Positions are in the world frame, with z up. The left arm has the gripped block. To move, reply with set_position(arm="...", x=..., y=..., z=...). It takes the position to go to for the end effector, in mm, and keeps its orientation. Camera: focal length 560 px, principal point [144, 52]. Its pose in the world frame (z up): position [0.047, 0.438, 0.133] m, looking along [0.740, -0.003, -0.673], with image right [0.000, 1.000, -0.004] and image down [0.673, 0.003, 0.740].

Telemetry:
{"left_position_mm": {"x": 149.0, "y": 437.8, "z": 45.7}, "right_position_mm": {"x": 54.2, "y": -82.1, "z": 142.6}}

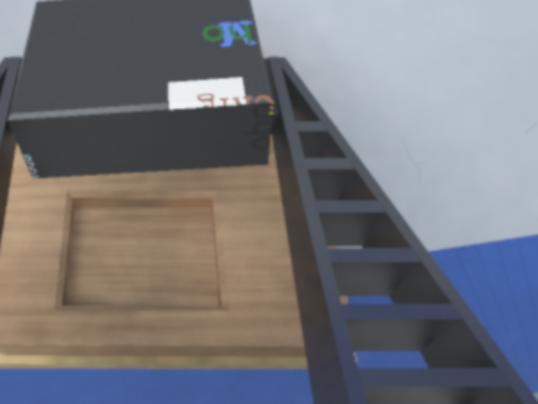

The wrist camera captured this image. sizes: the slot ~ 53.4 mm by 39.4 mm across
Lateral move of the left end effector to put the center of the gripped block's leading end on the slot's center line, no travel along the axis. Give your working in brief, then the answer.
Now at {"x": 149.0, "y": 437.8, "z": 45.7}
Move by {"x": 0.0, "y": -1.9, "z": -0.3}
x: 149.0 + 0.0 = 149.0
y: 437.8 - 1.9 = 435.9
z: 45.7 - 0.3 = 45.4
Answer: set_position(arm="left", x=149.0, y=435.9, z=45.4)
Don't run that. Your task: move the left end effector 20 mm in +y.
set_position(arm="left", x=149.0, y=457.8, z=45.7)
